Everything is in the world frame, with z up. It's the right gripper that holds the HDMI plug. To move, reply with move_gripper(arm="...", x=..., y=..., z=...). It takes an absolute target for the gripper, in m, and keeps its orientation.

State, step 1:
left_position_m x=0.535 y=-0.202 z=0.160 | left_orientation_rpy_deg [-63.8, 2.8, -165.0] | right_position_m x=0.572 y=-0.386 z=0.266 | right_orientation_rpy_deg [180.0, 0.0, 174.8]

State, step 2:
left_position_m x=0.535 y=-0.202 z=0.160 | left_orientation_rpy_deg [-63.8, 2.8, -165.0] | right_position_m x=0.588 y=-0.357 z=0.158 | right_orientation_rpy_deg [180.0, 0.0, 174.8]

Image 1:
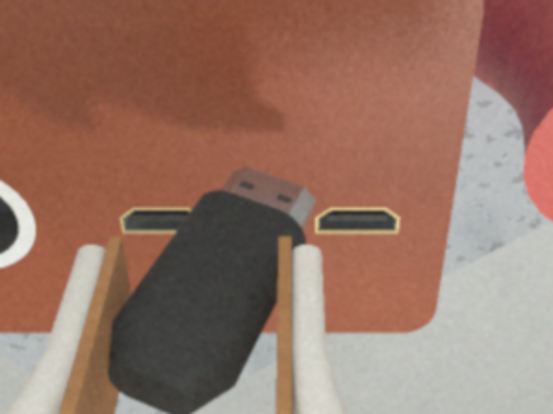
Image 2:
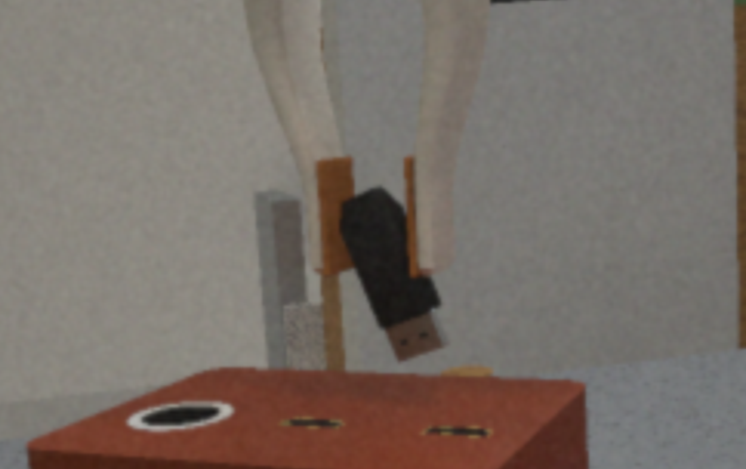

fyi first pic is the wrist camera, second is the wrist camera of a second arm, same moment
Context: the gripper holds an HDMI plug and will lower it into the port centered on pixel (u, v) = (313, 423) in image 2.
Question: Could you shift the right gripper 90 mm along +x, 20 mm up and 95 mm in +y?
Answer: move_gripper(arm="right", x=0.678, y=-0.262, z=0.178)

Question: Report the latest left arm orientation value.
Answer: [-63.8, 2.8, -165.0]
